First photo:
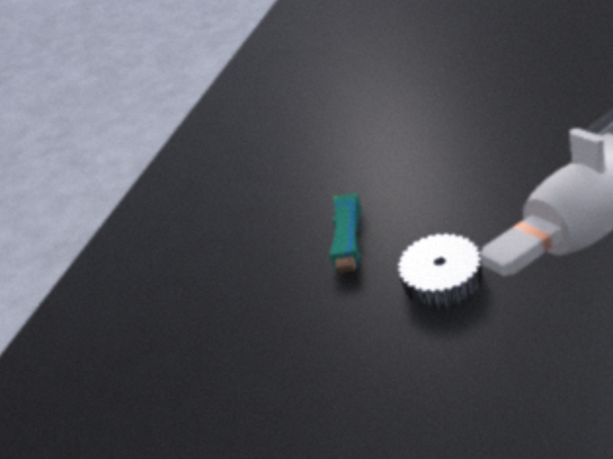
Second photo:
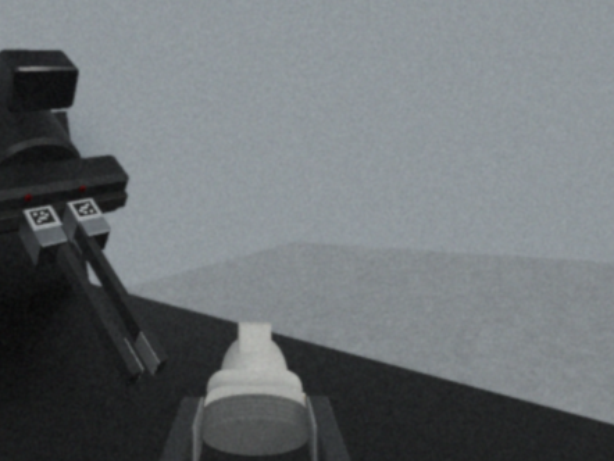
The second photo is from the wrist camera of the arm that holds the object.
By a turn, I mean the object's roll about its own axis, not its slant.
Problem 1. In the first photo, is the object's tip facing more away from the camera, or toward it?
Toward
